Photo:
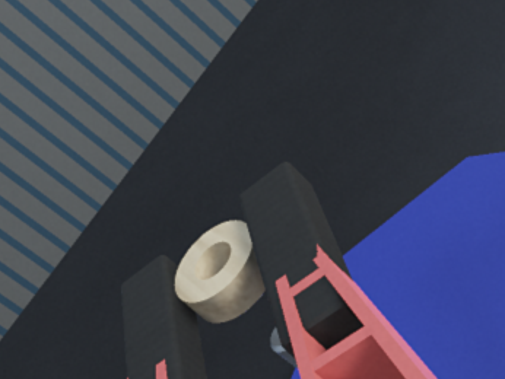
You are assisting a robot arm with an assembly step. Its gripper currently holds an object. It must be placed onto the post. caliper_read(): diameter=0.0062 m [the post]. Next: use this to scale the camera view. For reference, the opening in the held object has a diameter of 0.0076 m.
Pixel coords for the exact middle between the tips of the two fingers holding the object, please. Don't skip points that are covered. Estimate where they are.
(213, 237)
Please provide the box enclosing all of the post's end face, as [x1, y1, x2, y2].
[270, 320, 293, 346]
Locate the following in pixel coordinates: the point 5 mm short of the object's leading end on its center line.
(217, 264)
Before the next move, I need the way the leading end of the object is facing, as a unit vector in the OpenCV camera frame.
[0.69, 0.62, 0.38]
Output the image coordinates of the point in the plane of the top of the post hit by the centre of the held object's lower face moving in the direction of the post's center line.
(277, 314)
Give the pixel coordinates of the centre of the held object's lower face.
(236, 282)
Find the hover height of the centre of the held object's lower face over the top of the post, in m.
0.0102
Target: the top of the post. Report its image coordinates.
(282, 333)
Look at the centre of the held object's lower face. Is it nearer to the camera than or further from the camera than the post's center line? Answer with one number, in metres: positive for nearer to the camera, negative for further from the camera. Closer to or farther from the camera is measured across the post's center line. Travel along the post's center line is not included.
-0.0043
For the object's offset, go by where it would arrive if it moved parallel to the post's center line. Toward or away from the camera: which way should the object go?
Toward the camera
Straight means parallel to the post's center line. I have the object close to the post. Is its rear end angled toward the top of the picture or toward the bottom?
Top
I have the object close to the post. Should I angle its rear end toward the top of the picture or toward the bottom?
Bottom
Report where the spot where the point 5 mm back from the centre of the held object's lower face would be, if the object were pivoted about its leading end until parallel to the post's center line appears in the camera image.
(215, 265)
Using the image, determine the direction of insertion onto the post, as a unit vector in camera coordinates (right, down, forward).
[0.73, 0.58, 0.36]
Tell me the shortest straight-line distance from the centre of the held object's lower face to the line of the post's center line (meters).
0.0048
